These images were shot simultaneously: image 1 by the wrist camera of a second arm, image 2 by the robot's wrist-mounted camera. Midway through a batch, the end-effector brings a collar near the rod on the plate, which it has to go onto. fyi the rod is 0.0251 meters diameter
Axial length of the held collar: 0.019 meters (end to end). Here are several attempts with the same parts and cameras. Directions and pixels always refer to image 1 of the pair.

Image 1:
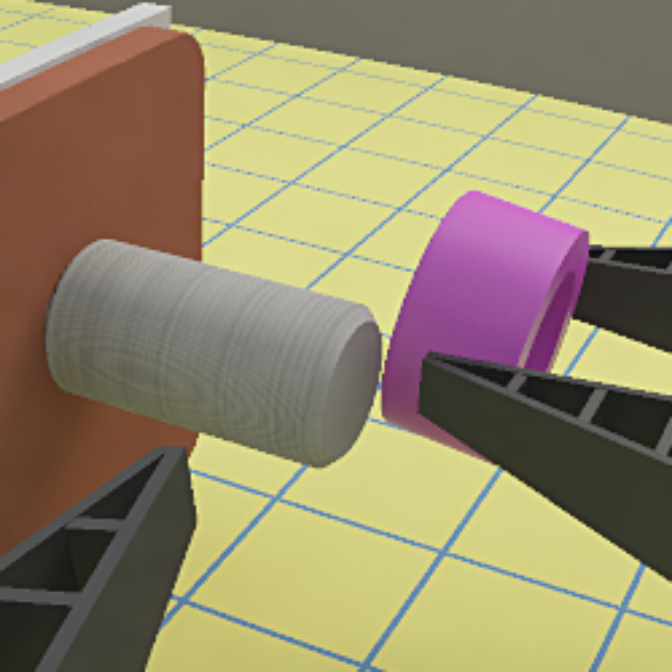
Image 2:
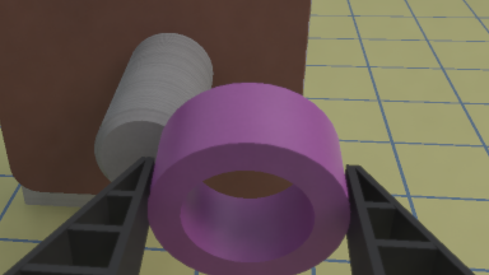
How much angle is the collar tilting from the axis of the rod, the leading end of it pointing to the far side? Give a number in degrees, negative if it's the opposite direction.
-4

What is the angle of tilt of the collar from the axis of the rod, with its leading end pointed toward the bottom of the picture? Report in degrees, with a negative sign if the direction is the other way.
-6

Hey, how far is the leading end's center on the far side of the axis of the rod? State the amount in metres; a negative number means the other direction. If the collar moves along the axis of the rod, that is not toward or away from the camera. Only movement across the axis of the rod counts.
0.0183

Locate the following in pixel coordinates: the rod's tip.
(353, 390)

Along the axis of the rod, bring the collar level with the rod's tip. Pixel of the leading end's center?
(417, 302)

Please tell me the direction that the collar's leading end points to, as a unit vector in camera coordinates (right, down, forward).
[-0.91, -0.37, 0.18]

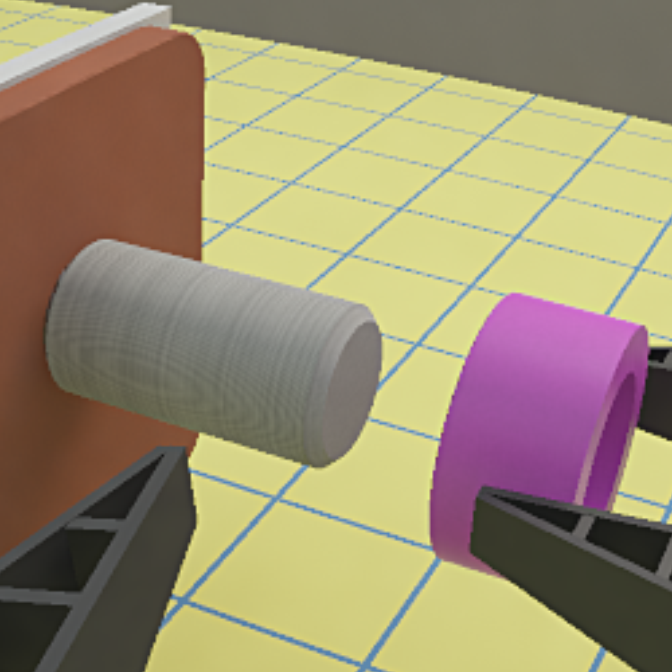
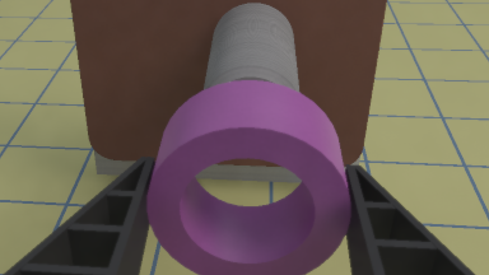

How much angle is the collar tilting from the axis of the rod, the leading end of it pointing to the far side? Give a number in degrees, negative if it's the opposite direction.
0

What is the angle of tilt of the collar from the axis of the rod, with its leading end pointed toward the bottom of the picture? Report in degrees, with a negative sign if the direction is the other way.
0

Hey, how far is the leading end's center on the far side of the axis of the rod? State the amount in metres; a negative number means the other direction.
0.0000

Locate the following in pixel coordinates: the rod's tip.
(353, 390)

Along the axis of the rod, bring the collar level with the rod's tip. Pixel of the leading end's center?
(353, 390)

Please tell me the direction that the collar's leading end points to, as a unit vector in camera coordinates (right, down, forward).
[-0.93, -0.27, 0.26]

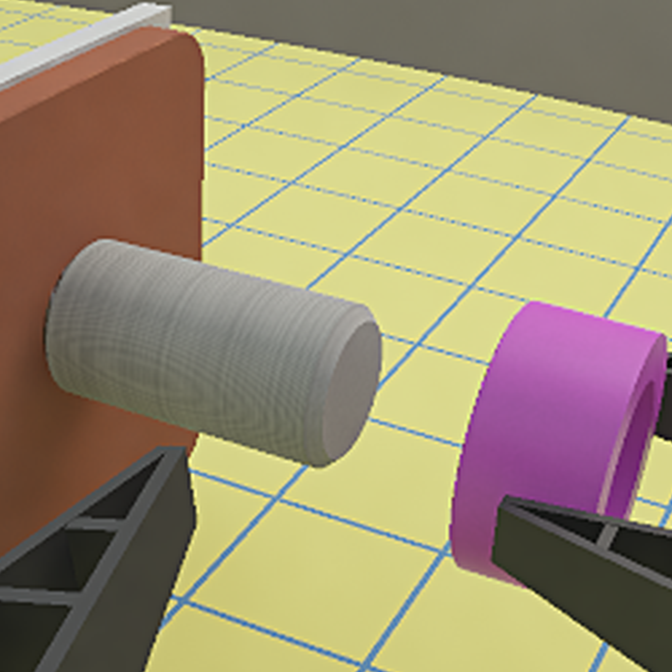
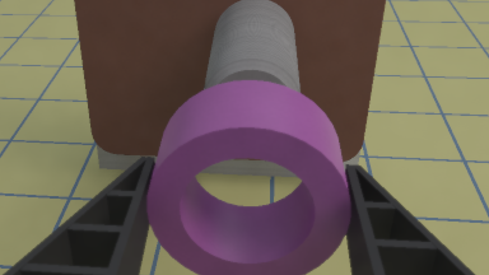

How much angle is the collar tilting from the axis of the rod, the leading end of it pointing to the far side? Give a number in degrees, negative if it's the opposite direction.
0

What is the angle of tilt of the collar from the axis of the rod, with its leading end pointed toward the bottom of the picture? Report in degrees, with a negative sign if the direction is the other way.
0

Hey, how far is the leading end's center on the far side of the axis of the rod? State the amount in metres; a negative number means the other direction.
0.0003

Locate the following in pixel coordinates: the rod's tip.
(353, 390)

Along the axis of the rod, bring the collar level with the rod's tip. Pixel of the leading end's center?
(353, 393)

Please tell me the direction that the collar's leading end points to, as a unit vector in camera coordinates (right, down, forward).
[-0.93, -0.27, 0.26]

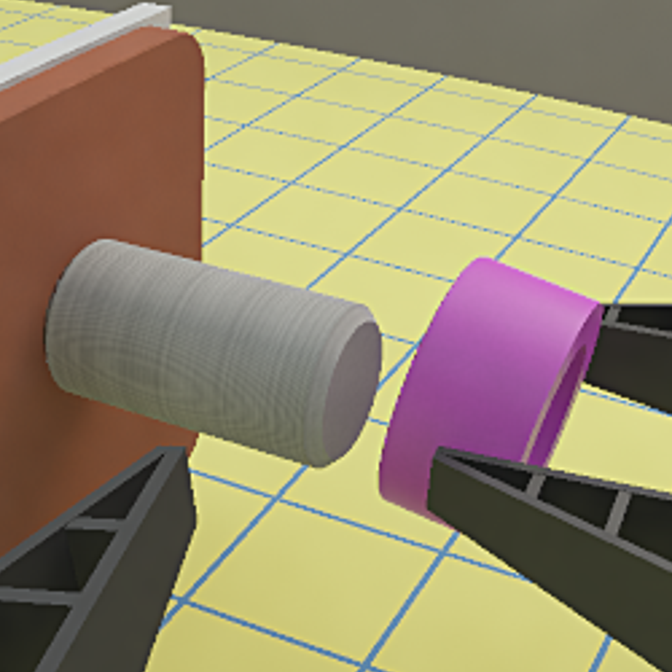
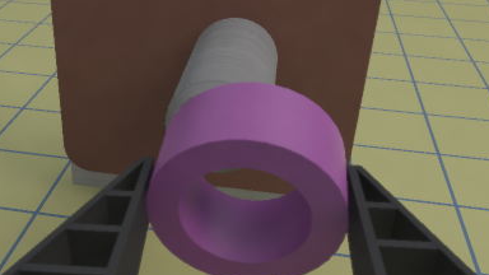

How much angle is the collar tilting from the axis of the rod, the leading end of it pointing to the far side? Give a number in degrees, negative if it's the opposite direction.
-5

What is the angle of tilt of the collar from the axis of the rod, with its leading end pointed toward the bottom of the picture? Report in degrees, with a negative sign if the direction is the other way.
-7

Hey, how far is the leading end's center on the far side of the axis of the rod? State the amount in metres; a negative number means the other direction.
0.0078

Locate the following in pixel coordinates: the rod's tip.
(353, 390)

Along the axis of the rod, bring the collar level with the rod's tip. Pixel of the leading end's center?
(379, 363)

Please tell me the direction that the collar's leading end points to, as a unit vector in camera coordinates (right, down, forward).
[-0.91, -0.38, 0.18]
